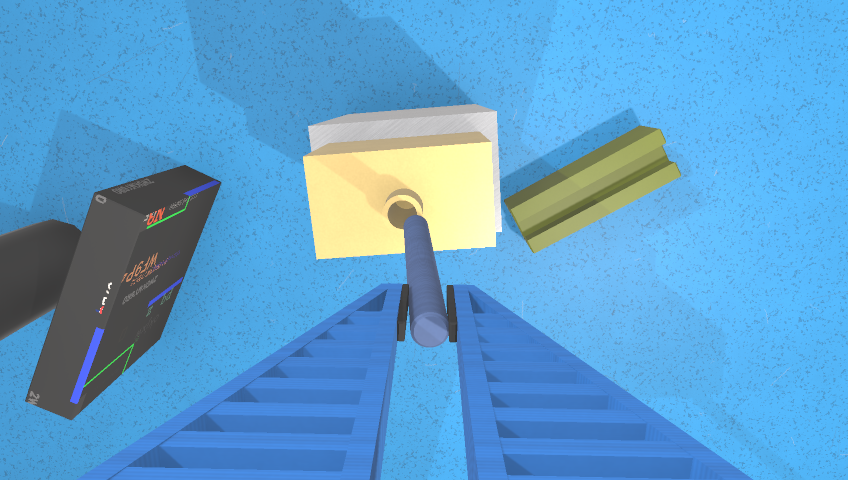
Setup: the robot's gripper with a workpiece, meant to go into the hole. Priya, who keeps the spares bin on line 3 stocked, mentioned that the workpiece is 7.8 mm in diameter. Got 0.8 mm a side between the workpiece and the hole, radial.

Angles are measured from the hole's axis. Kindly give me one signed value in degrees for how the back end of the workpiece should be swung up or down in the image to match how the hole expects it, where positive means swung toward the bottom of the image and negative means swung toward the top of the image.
-3°
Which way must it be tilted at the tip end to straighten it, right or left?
right
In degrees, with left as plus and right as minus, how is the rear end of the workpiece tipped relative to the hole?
-4°
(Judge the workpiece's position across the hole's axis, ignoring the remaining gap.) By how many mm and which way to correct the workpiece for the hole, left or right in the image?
4.4 mm left
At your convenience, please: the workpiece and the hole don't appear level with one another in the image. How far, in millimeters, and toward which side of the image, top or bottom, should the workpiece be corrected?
Toward the top, 3.2 mm
